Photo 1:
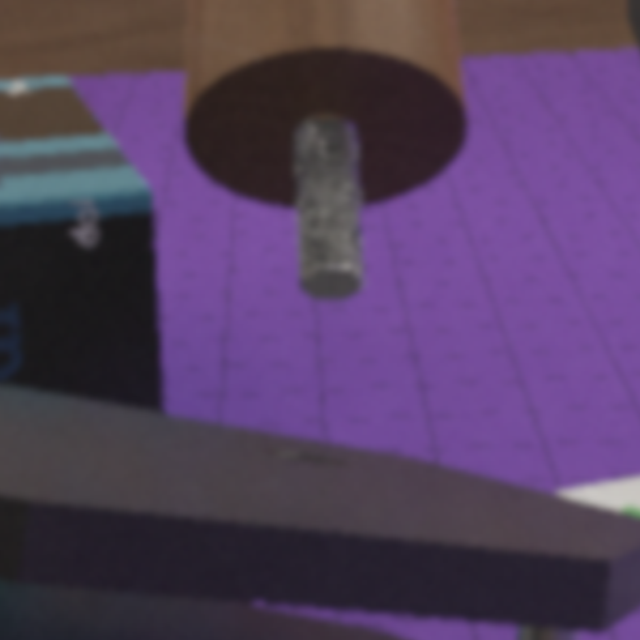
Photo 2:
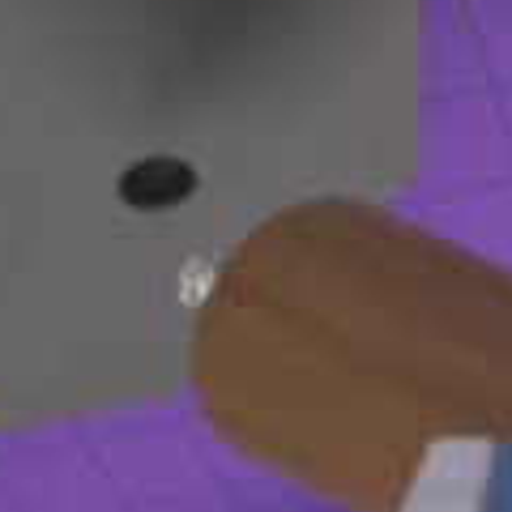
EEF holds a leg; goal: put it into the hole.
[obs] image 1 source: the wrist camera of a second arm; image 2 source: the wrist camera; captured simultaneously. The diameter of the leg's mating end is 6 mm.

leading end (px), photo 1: (331, 285)
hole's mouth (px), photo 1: (305, 457)
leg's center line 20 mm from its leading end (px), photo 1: (324, 99)
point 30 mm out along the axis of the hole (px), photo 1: (354, 112)
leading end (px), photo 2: (205, 279)
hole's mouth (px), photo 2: (158, 184)
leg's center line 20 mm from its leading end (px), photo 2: (340, 345)
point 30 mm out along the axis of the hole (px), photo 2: (221, 397)
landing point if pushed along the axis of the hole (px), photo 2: (174, 180)
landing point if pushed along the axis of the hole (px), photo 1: (307, 456)
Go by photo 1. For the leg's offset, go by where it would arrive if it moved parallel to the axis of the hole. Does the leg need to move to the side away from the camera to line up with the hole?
No
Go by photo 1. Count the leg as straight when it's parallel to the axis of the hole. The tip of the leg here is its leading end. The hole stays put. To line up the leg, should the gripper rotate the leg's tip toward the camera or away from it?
Rotate the tip 31° away from the camera.
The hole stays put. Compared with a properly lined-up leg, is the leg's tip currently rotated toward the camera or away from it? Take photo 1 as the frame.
The tip is rotated 31° toward the camera.
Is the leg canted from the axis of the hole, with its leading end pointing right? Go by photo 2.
no
